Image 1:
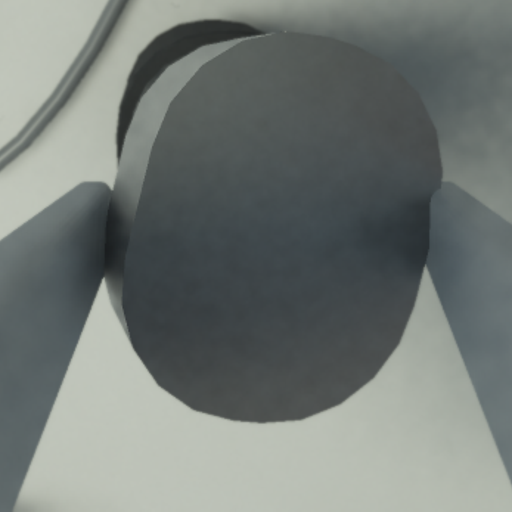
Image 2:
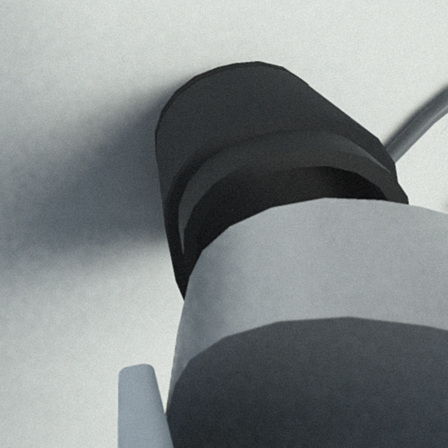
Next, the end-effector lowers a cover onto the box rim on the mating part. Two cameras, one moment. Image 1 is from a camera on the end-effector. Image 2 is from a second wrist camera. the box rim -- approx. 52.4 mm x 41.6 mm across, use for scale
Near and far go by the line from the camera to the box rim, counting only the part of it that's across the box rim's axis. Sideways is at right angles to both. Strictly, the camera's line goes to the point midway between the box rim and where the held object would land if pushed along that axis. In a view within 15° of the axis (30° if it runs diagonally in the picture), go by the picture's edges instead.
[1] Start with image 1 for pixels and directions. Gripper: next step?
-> Tilt the cover's rear end 14° to the left, pivoting on its leading end. Roll it 17° anticlockwise, as seen from its rear end. Then push it straight on.
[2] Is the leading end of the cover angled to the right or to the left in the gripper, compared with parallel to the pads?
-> left
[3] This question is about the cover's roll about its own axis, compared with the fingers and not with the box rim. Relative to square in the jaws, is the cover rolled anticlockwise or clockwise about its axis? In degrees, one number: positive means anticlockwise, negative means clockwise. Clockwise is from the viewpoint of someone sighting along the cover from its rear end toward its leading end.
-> -15
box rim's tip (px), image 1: [236, 182]
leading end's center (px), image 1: [247, 207]
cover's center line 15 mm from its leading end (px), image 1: [278, 224]
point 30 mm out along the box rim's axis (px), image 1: [255, 231]
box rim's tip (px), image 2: [293, 270]
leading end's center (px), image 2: [325, 337]
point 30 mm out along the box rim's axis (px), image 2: [354, 391]
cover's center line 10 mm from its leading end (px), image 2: [333, 389]
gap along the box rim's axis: 18 mm
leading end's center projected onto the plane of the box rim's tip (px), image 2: [292, 272]
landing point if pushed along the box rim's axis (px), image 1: [236, 180]
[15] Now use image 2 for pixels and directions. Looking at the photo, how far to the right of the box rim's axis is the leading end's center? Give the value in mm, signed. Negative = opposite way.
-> 0
